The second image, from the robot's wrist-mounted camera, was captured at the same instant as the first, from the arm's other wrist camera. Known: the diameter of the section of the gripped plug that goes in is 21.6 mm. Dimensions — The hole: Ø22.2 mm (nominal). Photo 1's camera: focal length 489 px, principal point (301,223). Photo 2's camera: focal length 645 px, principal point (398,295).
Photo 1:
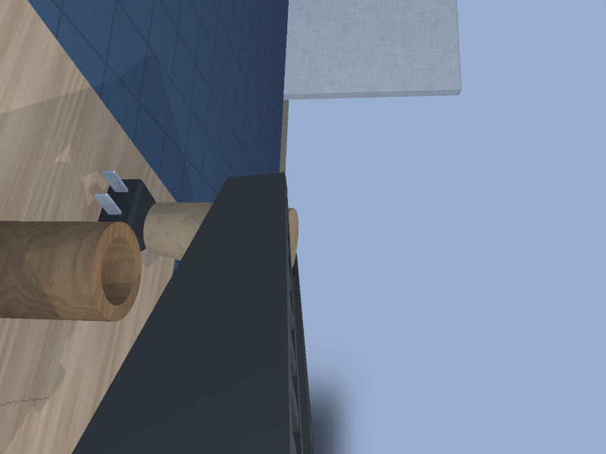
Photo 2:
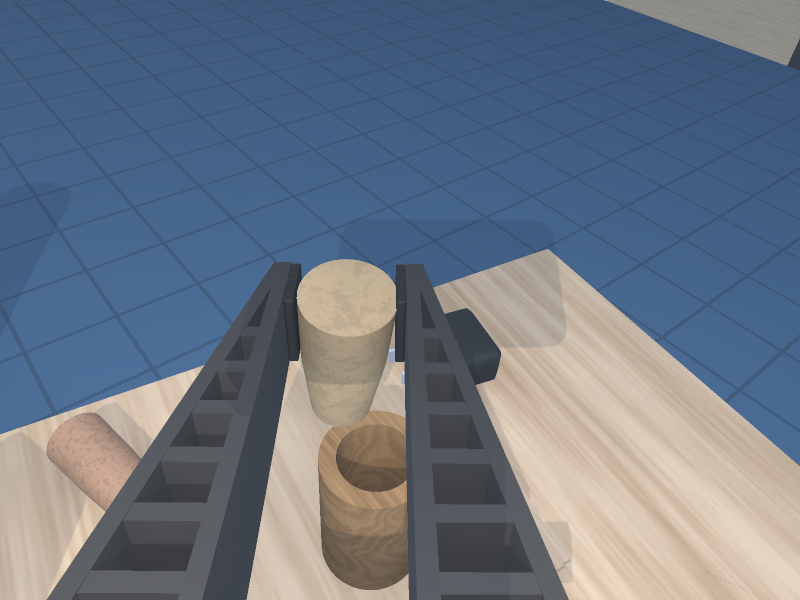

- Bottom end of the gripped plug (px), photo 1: (156,227)
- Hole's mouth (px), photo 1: (119,271)
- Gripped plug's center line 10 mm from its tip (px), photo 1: (185,231)
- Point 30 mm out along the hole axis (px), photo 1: (209,272)
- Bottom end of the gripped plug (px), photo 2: (341,400)
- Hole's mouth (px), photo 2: (375,456)
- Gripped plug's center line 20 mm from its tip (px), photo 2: (343,358)
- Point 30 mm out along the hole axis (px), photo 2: (380,386)
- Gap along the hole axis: 11.8 mm
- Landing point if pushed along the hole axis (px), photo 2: (341,426)
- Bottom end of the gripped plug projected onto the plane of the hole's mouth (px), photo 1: (122,227)

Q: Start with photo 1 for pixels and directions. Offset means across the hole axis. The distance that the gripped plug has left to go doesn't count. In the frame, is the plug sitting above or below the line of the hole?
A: Above

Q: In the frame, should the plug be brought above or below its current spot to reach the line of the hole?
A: Below

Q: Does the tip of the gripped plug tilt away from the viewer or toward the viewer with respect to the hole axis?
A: Away

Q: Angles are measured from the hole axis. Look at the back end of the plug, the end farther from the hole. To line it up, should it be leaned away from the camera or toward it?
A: Away

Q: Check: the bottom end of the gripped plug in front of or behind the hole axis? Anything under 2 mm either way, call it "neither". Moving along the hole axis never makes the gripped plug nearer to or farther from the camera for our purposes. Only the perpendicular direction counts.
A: neither

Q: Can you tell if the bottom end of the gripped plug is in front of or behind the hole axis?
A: Behind

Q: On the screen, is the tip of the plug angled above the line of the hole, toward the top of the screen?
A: Yes

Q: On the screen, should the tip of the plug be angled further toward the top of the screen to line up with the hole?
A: No

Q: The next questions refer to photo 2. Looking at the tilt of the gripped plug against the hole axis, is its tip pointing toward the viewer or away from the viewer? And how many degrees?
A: 8° away

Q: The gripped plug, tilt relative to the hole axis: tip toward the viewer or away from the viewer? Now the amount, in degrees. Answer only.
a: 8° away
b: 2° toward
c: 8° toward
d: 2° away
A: a
